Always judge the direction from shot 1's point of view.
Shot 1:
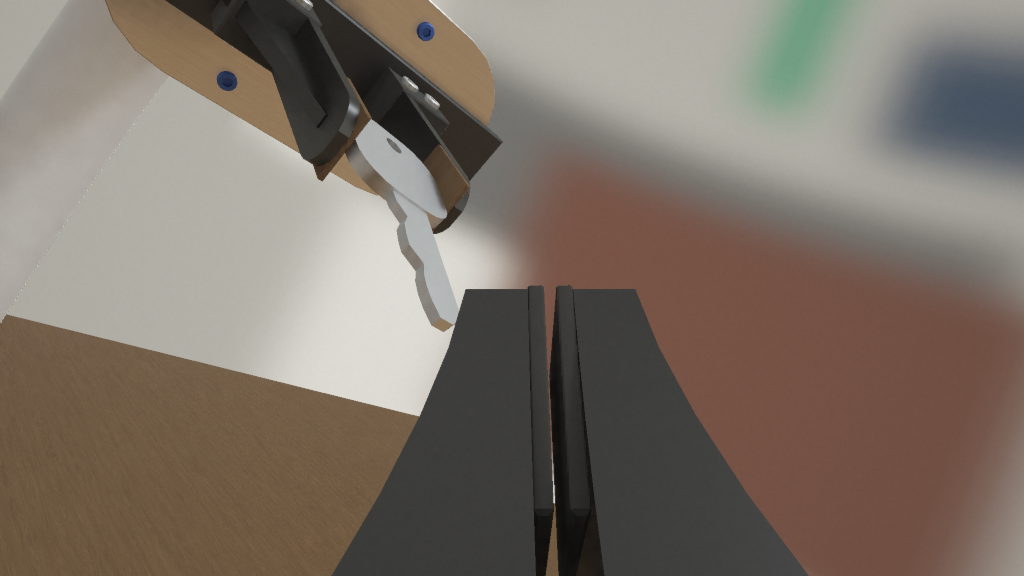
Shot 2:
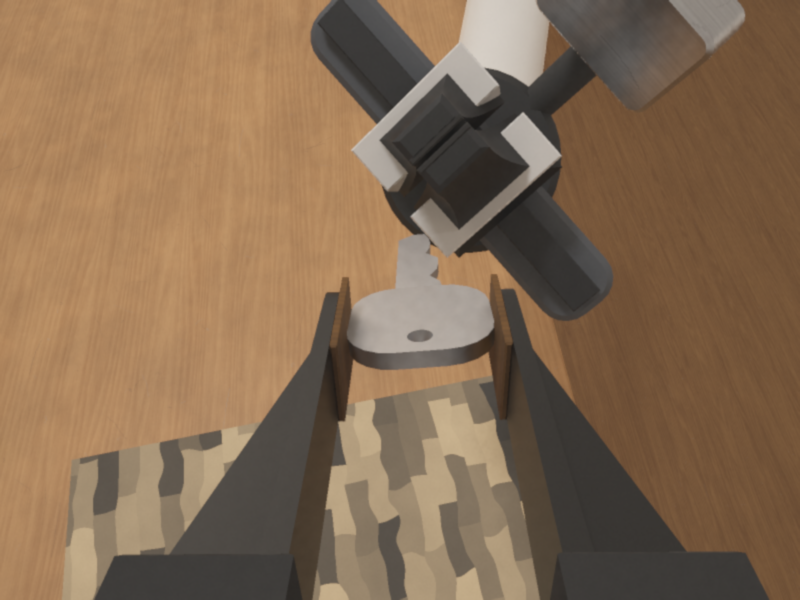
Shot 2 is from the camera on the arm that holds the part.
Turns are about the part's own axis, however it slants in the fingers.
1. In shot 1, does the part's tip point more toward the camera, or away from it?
toward
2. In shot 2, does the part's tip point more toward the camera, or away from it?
away
